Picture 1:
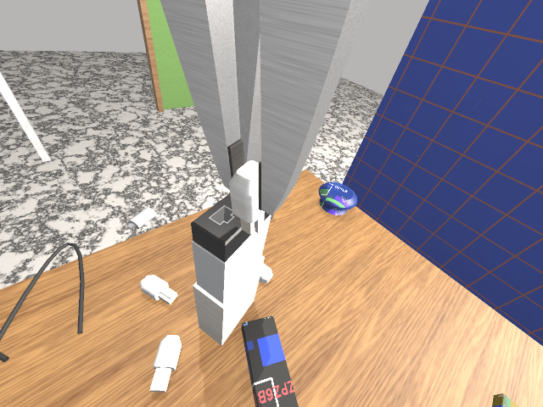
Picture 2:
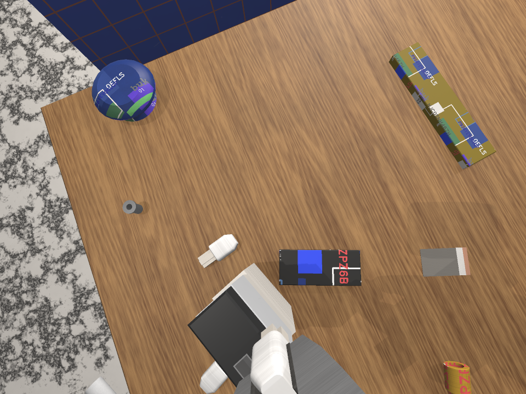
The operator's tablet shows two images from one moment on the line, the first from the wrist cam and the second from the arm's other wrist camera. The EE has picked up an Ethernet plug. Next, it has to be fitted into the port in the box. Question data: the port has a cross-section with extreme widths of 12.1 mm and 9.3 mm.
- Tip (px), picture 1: [252, 225]
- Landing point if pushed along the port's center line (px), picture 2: [274, 336]
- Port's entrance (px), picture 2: [249, 371]
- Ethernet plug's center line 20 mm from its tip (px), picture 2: [276, 361]
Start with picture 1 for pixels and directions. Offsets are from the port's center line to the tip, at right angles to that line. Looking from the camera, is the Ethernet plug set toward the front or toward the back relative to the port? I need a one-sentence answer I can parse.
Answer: It is set toward the front.
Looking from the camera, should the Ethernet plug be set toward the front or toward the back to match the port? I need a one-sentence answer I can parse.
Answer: It should be set toward the back.
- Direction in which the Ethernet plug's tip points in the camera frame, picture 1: [-0.04, 0.66, 0.75]
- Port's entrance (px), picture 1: [222, 214]
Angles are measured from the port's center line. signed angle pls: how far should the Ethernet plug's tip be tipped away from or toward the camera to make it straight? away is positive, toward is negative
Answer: -5°
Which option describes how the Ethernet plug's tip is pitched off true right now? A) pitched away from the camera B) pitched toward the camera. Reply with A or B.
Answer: A
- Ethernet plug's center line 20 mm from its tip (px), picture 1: [251, 201]
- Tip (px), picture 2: [274, 337]
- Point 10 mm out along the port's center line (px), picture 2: [247, 381]
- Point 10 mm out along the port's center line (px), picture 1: [222, 202]
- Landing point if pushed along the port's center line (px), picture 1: [252, 227]
